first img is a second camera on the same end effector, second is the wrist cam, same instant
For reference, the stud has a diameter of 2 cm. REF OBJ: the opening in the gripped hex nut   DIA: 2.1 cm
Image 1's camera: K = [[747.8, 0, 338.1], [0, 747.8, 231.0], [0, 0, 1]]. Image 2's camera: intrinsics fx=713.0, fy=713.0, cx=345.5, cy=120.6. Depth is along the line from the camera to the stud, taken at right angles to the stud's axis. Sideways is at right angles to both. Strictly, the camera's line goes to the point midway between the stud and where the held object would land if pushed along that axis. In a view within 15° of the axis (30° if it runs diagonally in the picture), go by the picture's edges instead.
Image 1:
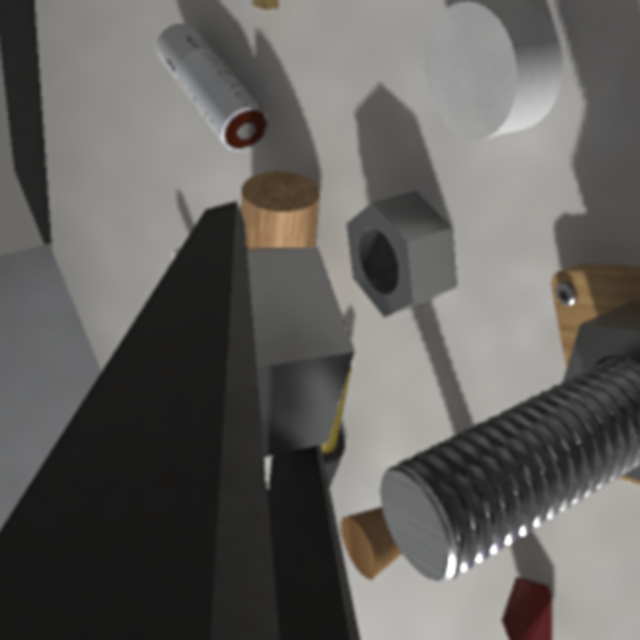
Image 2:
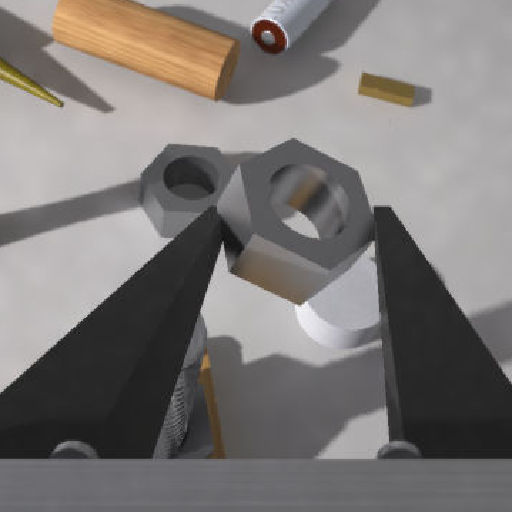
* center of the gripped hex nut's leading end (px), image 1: (295, 338)
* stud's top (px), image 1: (412, 524)
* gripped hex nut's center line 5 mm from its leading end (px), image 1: (270, 342)
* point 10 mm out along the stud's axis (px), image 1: (361, 552)
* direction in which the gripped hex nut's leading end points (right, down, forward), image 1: [0.83, -0.05, 0.56]
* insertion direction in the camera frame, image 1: [0.84, -0.24, 0.49]
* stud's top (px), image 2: (162, 331)
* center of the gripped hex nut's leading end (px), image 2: (283, 238)
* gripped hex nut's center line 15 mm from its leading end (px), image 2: (307, 204)
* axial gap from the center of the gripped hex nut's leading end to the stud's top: 4.9 mm
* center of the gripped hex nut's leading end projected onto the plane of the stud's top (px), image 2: (279, 249)
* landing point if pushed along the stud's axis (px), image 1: (319, 330)
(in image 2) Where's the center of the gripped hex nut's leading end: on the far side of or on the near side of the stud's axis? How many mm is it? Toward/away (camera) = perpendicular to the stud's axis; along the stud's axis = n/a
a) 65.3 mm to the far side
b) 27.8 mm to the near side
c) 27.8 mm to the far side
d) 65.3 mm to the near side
c
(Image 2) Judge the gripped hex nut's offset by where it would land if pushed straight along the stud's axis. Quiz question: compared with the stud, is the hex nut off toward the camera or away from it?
Away from it
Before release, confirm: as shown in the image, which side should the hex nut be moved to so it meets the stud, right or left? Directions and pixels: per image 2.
Left
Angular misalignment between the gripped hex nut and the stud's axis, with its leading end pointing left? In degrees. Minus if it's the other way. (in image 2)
12
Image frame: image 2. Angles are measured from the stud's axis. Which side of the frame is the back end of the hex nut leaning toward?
Right
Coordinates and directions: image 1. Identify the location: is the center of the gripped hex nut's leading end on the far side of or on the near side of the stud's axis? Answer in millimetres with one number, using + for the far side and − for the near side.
3.9
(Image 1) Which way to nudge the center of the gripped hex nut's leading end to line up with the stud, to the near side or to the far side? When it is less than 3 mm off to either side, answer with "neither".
near side
